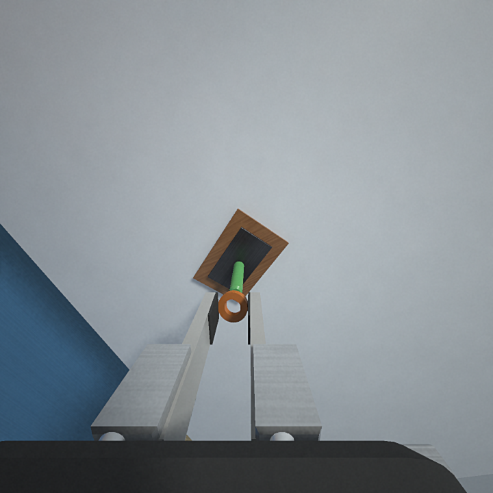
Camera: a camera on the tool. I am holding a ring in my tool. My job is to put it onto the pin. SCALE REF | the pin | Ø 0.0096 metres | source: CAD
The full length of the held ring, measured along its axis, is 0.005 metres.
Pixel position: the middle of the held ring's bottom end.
[234, 304]

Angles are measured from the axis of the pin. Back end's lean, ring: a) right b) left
b

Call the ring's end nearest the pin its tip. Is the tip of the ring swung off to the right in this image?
Yes.

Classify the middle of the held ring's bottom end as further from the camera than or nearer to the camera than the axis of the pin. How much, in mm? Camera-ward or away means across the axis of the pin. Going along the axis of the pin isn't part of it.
Nearer, 0.7 mm

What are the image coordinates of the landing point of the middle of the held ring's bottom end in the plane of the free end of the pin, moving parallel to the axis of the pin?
[235, 291]

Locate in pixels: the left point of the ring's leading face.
[220, 302]

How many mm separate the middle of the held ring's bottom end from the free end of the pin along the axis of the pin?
14.4 mm

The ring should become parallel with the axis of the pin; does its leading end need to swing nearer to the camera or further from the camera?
Nearer

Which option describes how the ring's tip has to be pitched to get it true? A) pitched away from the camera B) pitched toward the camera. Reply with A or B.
B

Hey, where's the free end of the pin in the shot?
[235, 292]
